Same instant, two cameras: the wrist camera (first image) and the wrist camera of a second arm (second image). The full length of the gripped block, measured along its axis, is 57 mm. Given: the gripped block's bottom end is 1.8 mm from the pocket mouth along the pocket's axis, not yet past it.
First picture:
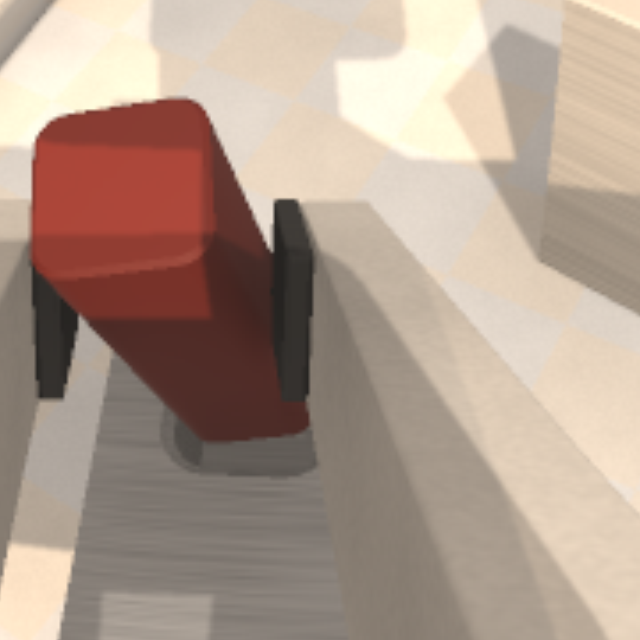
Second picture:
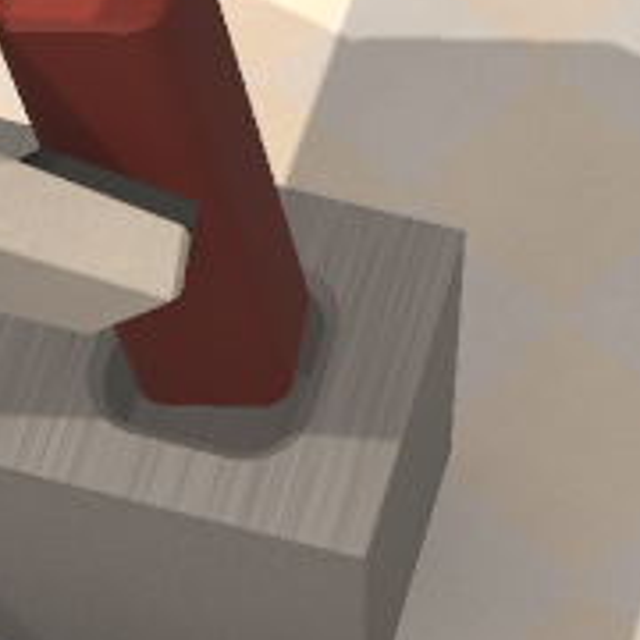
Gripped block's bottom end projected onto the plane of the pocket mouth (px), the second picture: (224, 350)
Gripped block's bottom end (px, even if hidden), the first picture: (251, 381)
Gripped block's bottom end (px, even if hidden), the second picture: (224, 341)
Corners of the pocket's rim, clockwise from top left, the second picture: (147, 240), (337, 287), (282, 457), (88, 408)
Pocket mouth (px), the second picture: (213, 347)
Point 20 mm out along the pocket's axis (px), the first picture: (228, 317)
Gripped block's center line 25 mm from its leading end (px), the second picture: (169, 187)
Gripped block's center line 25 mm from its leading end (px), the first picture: (206, 315)
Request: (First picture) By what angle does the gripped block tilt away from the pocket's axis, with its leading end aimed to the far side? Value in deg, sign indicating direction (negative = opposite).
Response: 9
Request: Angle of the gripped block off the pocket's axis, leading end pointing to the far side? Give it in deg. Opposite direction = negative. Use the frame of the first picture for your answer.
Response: 9
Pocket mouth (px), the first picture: (252, 395)
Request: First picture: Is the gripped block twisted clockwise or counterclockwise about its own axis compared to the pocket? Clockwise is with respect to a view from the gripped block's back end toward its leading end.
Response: Counterclockwise
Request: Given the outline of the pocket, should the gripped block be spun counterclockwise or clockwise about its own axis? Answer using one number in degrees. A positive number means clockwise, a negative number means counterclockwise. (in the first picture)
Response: 8
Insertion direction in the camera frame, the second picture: [-0.01, 0.40, 0.91]
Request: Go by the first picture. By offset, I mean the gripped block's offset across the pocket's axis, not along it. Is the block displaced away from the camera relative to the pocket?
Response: Yes
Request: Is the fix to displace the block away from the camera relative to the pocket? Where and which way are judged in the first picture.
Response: No
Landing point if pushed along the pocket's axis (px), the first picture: (253, 387)
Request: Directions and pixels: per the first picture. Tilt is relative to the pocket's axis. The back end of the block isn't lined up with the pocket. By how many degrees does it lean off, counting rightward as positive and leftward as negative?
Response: -6°
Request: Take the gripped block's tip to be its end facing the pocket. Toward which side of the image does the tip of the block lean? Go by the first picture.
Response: Right
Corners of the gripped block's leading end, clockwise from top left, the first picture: (193, 334), (303, 321), (312, 429), (197, 442)
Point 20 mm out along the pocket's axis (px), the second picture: (205, 242)
